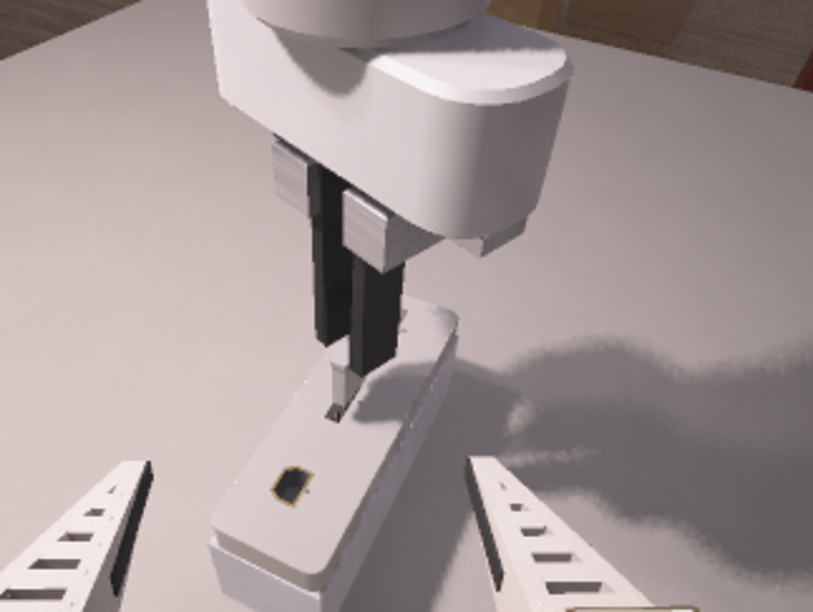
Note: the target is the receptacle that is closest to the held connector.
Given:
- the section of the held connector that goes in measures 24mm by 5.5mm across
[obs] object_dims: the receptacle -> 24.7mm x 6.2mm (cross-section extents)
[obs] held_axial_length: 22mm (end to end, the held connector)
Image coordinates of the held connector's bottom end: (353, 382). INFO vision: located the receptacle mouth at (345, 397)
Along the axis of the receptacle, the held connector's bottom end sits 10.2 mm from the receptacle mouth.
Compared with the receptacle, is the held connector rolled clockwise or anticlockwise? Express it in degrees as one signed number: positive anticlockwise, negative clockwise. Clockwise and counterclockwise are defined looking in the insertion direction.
-2
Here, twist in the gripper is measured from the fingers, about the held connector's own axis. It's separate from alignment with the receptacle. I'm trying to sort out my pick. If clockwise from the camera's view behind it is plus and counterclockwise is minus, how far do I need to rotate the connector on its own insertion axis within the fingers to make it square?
22°
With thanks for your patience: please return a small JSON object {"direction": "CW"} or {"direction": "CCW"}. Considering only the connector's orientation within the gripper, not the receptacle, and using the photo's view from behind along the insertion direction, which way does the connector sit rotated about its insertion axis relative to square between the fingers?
{"direction": "CCW"}
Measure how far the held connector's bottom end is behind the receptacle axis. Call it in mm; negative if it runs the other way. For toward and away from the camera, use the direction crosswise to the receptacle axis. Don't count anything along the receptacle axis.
-1
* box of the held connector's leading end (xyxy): [331, 359, 375, 407]
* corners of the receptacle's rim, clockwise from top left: (352, 372), (367, 378), (338, 423), (323, 417)
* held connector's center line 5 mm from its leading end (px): (354, 373)
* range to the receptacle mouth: 24.9 cm
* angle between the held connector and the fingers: 1°
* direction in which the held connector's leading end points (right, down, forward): [0.01, 0.69, 0.72]
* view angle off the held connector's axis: 42°
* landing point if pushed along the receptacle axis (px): (353, 400)
